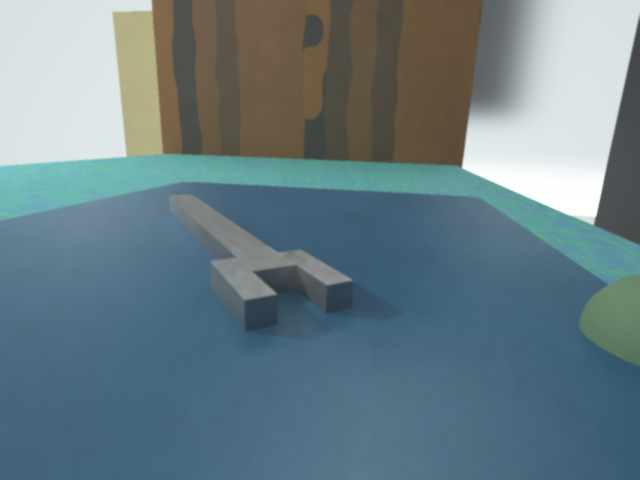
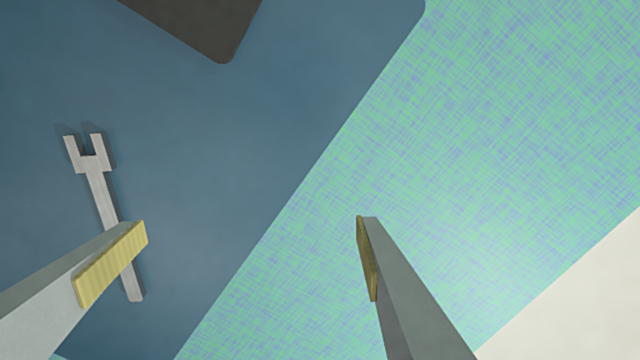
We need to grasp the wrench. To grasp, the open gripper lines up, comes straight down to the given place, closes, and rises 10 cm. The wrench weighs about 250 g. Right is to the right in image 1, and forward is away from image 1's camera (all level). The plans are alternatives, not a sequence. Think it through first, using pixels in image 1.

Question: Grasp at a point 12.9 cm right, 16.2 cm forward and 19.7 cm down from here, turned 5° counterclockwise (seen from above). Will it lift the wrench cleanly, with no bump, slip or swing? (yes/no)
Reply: Open fingertips: [132, 245] and [290, 228]
Their height above the table: 0.4 cm
Way in: clear.
The fingers overlap it by 0.5 cm from their tips.
Width at the pads: 1.5 cm
Once gripped, the pads press on it head-on.
Weight: about 250 g
Center of mass: [221, 235], 0.1 cm horizontally from the middle of where it's gripped
The pads can hold that.
Answer: yes

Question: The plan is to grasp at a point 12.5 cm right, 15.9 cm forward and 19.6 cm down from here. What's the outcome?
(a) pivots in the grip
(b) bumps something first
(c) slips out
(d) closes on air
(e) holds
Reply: Open fingertips: [118, 242] and [285, 229]
Their height above the table: 0.5 cm
Way in: clear.
The fingers overlap it by 0.4 cm from their tips.
Width at the pads: 1.6 cm
Once gripped, the pads press on it head-on.
Weight: about 250 g
Center of mass: [221, 235], 0.1 cm horizontally from the middle of where it's gripped
The pads can hold that.
Answer: e

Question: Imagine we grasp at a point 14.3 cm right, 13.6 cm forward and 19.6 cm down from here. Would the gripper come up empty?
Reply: Open fingertips: [137, 260] and [321, 241]
Their height above the table: 0.5 cm
Way in: clear.
The fingers overlap it by 0.4 cm from their tips.
Width at the pads: 1.5 cm
Once gripped, the pads press on it head-on.
Weight: about 250 g
Center of mass: [221, 235], 2.9 cm horizontally from the middle of where it's gripped
The pads can hold that.
Answer: No

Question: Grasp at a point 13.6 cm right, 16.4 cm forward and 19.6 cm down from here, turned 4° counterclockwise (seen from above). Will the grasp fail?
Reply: Open fingertips: [149, 241] and [304, 226]
Their height above the table: 0.5 cm
Way in: clear.
The fingers overlap it by 0.4 cm from their tips.
Width at the pads: 1.5 cm
Once gripped, the pads press on it head-on.
Weight: about 250 g
Center of mass: [221, 235], 0.1 cm horizontally from the middle of where it's gripped
The pads can hold that.
Answer: No

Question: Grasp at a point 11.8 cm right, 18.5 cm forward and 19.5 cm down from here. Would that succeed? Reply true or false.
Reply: Open fingertips: [130, 227] and [276, 217]
Their height above the table: 0.6 cm
Way in: clear.
The fingers overlap it by 0.3 cm from their tips.
Width at the pads: 1.5 cm
Once gripped, the pads press on it head-on.
Weight: about 250 g
Center of mass: [221, 235], 2.6 cm horizontally from the middle of where it's gripped
The pads can hold that.
Answer: true

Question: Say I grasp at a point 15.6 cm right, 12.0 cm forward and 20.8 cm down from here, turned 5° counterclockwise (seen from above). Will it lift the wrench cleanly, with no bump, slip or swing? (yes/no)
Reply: Open fingertips: [156, 314] and [345, 277]
Their height above the table: -0.7 cm
Way in: a finger hits the table at [156, 302].
Answer: no

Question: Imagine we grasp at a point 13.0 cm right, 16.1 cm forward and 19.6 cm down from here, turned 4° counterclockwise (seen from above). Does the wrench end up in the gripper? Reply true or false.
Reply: Open fingertips: [132, 245] and [292, 228]
Their height above the table: 0.5 cm
Way in: clear.
The fingers overlap it by 0.5 cm from their tips.
Width at the pads: 1.5 cm
Once gripped, the pads press on it head-on.
Weight: about 250 g
Center of mass: [221, 235], 0.1 cm horizontally from the middle of where it's gripped
The pads can hold that.
Answer: true
